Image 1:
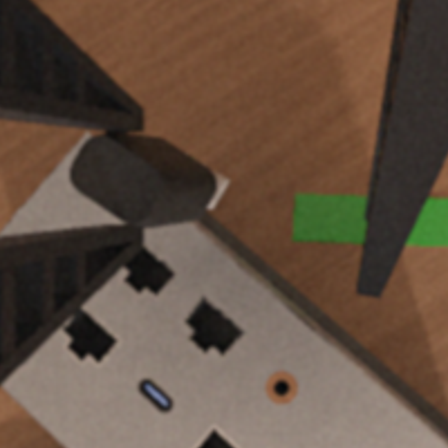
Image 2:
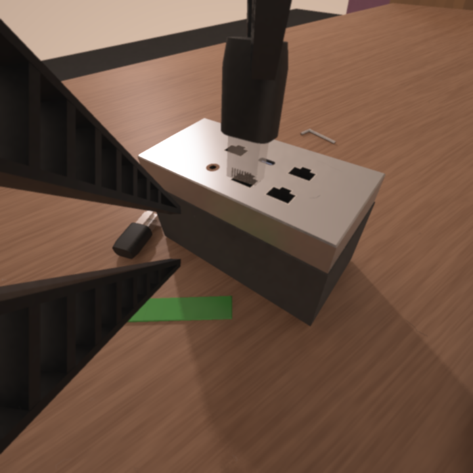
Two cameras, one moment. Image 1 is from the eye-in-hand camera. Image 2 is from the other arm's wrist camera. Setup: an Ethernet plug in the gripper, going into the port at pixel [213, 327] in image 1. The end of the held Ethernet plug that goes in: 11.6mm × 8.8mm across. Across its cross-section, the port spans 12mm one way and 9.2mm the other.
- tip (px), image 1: [198, 179]
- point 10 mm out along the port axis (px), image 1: [204, 328]
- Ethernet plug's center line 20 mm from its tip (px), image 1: [162, 179]
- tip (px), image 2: [245, 177]
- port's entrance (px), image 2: [244, 180]
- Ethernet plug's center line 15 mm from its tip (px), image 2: [248, 134]
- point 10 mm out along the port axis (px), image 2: [243, 162]
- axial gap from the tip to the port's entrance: 23 mm
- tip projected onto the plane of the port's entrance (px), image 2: [246, 224]
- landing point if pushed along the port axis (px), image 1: [220, 193]
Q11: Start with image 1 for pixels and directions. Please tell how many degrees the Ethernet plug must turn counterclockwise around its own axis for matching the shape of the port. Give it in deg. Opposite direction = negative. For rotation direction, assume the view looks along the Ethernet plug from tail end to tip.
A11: -7
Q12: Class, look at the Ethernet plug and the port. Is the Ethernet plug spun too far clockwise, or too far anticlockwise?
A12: anticlockwise
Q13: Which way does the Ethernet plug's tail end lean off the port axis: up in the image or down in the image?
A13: down
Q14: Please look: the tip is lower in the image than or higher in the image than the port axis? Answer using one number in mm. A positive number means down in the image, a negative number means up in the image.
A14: -31
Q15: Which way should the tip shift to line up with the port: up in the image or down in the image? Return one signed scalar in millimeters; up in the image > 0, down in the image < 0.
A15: -31
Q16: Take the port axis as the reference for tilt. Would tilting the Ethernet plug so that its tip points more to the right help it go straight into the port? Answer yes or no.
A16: no
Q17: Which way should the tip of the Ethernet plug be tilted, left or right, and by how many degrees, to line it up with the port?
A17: Left, 7 degrees
